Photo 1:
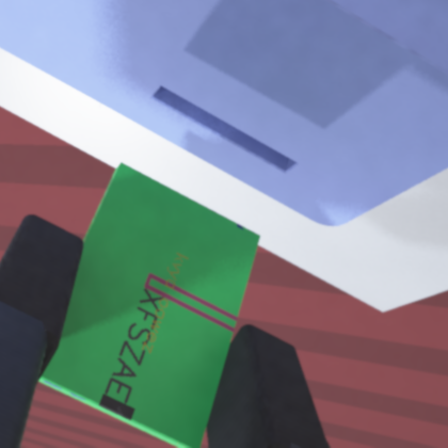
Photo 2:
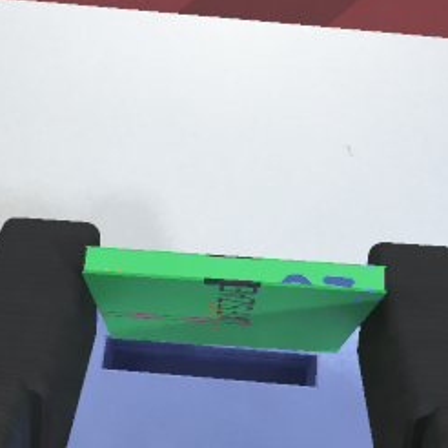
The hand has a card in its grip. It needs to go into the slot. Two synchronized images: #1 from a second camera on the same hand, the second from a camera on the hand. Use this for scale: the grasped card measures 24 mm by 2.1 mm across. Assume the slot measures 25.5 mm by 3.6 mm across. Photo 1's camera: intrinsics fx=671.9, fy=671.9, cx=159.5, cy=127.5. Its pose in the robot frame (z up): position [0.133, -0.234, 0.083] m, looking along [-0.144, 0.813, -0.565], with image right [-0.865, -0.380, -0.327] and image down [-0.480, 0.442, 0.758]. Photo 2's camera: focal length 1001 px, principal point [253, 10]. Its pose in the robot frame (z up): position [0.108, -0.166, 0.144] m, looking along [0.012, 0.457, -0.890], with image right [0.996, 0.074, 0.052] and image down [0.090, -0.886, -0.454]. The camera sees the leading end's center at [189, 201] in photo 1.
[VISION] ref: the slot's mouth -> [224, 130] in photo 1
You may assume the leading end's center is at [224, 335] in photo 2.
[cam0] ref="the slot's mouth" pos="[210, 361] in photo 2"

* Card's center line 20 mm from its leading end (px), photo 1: [144, 323]
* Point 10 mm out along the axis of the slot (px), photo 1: [207, 180]
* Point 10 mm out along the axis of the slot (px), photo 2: [211, 348]
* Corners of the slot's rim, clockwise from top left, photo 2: [106, 336], [317, 355], [316, 386], [101, 368]
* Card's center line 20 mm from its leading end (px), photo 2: [230, 298]
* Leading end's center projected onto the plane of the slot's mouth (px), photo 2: [221, 355]
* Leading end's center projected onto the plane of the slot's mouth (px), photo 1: [215, 129]
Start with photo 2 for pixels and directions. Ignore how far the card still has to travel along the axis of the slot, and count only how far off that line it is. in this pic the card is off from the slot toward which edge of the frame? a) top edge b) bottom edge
a
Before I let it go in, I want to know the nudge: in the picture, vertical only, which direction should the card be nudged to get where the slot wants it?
Down
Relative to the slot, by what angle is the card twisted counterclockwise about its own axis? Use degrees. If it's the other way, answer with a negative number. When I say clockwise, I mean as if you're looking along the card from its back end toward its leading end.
+1.1
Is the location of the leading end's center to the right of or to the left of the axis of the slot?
Right
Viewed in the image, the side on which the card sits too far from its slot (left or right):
Right
